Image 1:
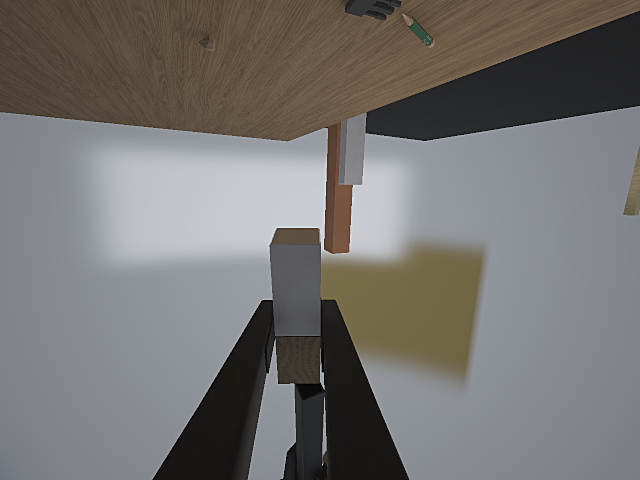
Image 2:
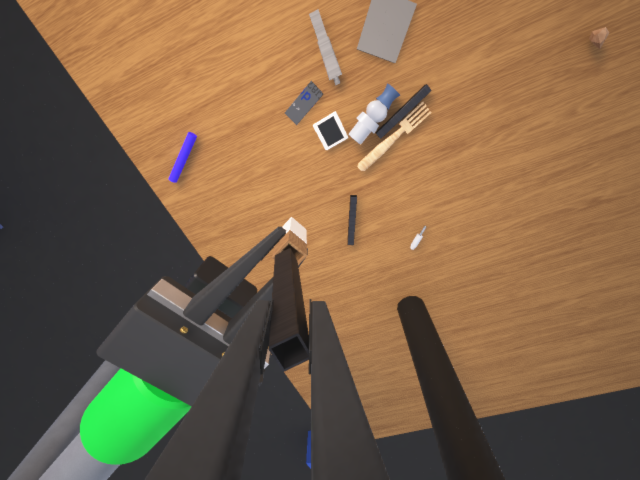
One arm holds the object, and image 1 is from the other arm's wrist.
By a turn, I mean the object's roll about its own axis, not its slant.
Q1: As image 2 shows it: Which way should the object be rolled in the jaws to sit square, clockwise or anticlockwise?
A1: clockwise
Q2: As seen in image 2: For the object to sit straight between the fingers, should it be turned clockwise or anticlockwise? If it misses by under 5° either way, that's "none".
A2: clockwise
